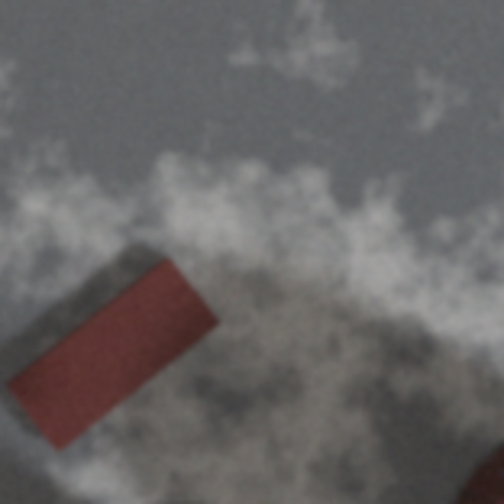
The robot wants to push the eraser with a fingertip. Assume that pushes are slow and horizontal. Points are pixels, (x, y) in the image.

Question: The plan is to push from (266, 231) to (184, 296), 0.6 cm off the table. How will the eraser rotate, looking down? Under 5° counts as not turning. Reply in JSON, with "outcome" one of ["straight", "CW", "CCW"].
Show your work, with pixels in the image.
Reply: In the image, it goes mostly left.
The center of mass is at (113, 352).
The push's line passes through the center of mass.
Pushing left, through the center of mass, slides it with almost no turn.
Answer: {"outcome": "straight"}
